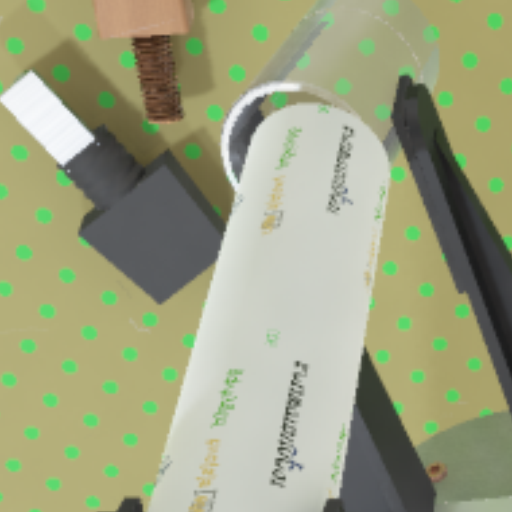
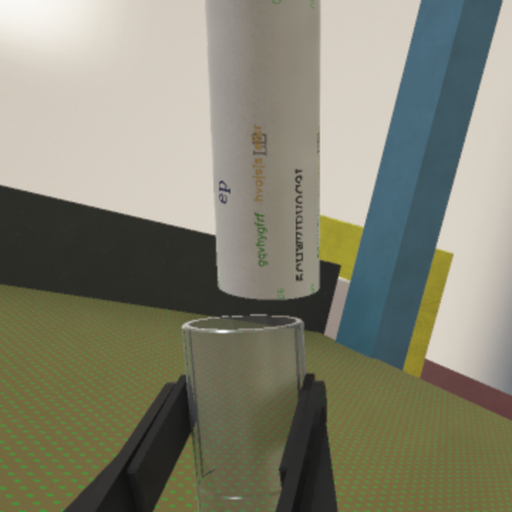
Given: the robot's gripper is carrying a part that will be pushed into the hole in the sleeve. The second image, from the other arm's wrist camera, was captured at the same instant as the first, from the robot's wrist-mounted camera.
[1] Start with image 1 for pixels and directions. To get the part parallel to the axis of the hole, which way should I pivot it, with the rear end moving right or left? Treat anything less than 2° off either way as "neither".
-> Left

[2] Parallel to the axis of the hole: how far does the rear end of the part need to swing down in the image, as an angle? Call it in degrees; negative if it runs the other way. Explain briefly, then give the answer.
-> Tip at [319, 167]
50 mm back along its center line: [271, 387]
If it were straight, that would be at [217, 331]
The difference has a component of 59.0 px down in the image
At about 7.4 px/mm, that's 59.0 / 7.4 = 8.0 mm
Its rear end leans asin(8.0 / 50) = 9° that way, so its tip points up in the image
Answer: -9

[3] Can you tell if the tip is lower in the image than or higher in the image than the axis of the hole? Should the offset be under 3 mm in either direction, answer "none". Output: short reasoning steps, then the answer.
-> Tip at [319, 167], hole at [299, 161]
Gap along the axis ≈ 7.3 mm
Pushed straight in, it lands at [332, 148]
Its miss has a component of 14.9 px up in the image
Scale that way ≈ 6.54 px/mm
Offset = 14.9 / 6.54 = 2.3 mm
Answer: none

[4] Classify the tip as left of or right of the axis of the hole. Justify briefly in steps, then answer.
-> Tip at [319, 167], hole at [299, 161]
Gap along the axis ≈ 7.3 mm
Pushed straight in, it lands at [332, 148]
Its miss has a component of 34.4 px right
Scale that way ≈ 6.58 px/mm
Offset = 34.4 / 6.58 = 5.2 mm
Answer: Right
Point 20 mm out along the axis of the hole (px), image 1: [263, 217]
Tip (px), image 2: [269, 285]
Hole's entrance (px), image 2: [243, 322]
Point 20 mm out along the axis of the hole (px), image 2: [236, 222]
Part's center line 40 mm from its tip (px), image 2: [264, 73]
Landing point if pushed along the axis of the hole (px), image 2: [271, 321]

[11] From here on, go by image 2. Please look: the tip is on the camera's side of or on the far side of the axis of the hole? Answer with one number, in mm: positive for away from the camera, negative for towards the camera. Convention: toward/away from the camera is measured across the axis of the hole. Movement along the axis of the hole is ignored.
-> +0.1

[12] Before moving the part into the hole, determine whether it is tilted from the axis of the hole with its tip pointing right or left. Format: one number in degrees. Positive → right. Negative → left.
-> -2
